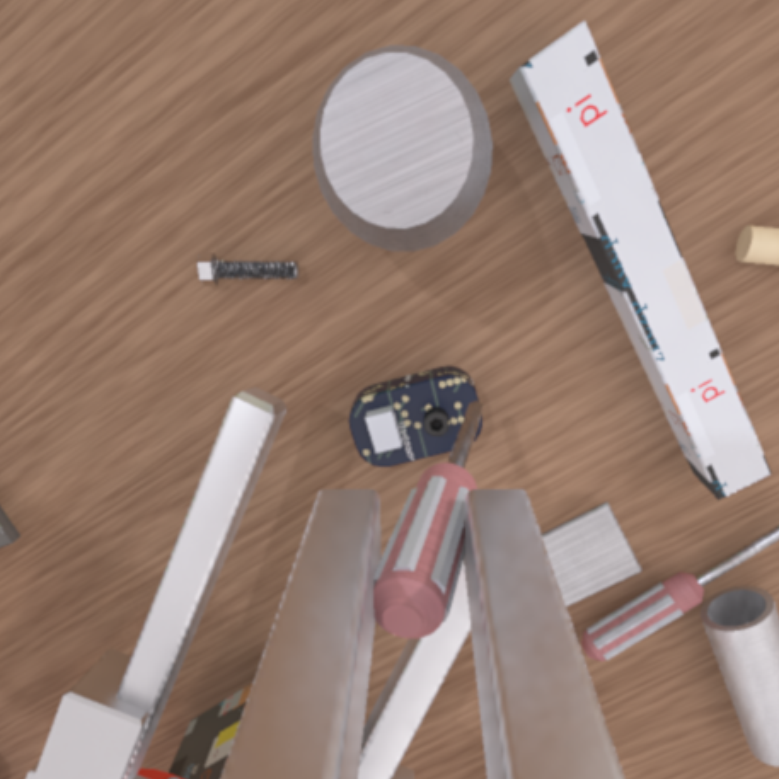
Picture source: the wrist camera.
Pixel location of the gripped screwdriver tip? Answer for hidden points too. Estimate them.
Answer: [476, 407]
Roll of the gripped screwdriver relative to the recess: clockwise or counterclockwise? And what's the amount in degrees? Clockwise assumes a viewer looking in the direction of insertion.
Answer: Can't tell exactly from this view: somewhere between 29 degrees clockwise and 0 degrees. A closer look or another angle would help.
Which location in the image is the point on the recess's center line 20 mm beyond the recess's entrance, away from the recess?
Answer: [437, 448]
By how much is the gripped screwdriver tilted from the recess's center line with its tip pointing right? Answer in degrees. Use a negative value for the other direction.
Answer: 12
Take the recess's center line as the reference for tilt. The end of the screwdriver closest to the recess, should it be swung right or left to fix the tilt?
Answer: It should be swung left.
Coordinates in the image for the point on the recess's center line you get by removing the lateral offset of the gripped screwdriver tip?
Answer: [437, 444]
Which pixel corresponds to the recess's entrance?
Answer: [436, 424]
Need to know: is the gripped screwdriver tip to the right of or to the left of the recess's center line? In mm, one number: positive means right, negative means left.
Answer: 11
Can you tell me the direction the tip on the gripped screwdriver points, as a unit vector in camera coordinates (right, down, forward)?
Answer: [0.20, -0.54, 0.82]
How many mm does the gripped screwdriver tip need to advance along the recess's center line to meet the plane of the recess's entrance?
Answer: 16 mm
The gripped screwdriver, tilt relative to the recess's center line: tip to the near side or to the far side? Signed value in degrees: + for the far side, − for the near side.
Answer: -5
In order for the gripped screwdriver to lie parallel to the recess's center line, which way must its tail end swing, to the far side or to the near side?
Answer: Near side
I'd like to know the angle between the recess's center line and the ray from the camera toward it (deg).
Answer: 18
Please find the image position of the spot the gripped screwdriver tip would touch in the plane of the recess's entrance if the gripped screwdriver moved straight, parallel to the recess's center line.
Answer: [471, 390]
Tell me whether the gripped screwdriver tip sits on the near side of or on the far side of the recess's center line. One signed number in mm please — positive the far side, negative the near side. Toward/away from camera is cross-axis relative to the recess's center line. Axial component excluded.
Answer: -8
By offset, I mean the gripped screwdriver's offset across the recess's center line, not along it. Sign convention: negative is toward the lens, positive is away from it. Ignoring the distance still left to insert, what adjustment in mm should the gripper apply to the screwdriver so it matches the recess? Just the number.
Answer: 8
